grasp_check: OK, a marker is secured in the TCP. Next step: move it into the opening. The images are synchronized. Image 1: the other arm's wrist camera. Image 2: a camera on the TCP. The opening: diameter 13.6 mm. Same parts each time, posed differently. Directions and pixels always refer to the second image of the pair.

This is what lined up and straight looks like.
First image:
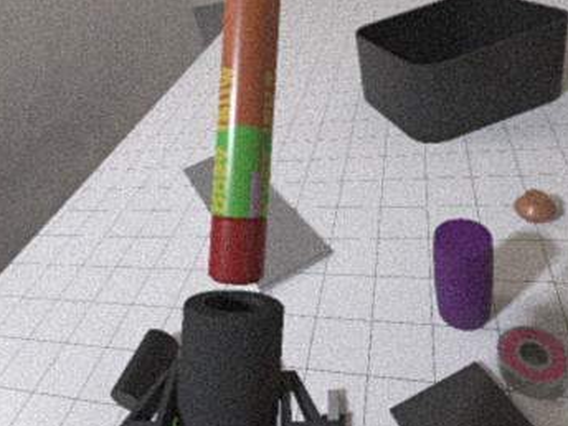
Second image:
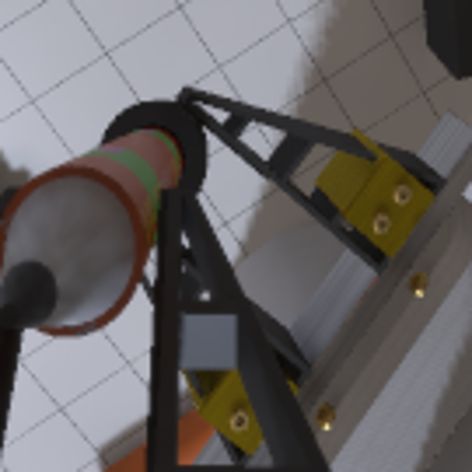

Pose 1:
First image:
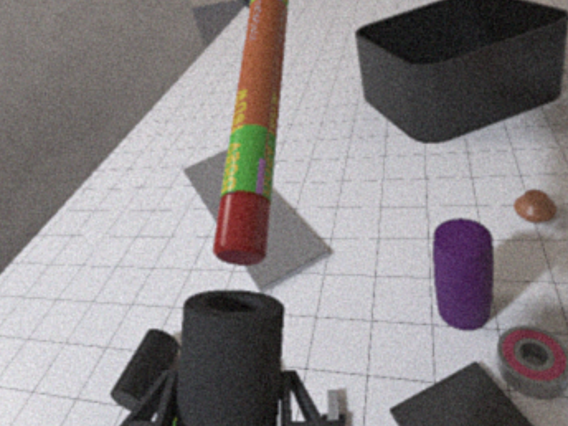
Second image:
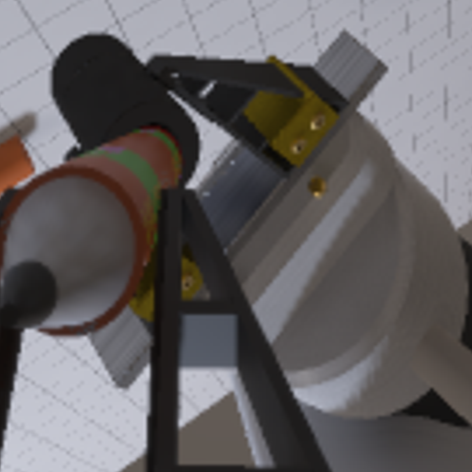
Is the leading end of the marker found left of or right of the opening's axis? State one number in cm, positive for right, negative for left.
-0.30
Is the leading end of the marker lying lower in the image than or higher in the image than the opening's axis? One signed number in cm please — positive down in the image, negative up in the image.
-0.30
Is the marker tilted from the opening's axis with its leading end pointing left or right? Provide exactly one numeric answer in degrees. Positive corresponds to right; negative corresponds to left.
+20
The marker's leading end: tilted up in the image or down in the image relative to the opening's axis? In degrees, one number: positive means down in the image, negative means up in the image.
+21
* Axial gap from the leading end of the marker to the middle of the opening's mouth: 0.92 cm

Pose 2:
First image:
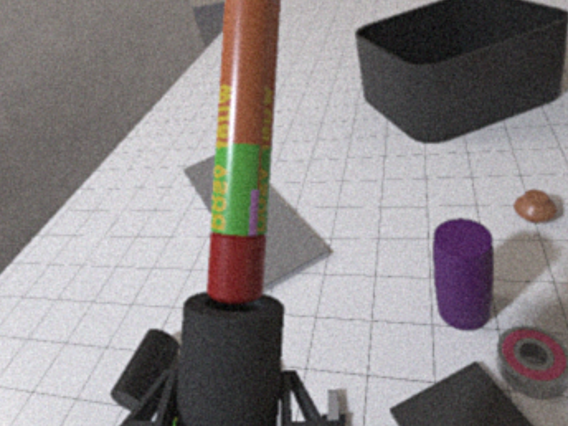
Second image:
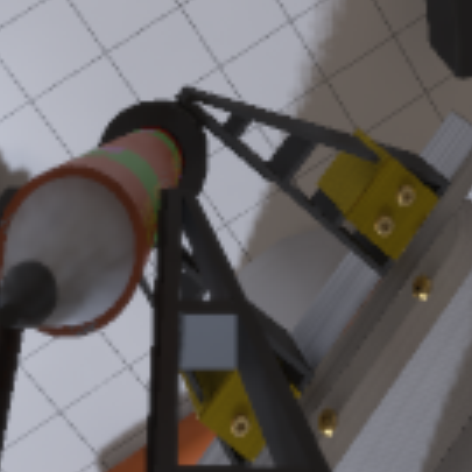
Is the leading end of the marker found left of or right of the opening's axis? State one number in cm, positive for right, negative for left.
-0.01
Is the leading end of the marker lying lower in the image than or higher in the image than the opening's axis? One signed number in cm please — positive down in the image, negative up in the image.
0.00
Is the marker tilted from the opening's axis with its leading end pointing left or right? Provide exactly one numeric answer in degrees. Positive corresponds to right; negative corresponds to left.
0
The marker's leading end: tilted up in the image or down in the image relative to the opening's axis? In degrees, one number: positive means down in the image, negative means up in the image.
0
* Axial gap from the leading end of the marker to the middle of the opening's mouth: 0.15 cm
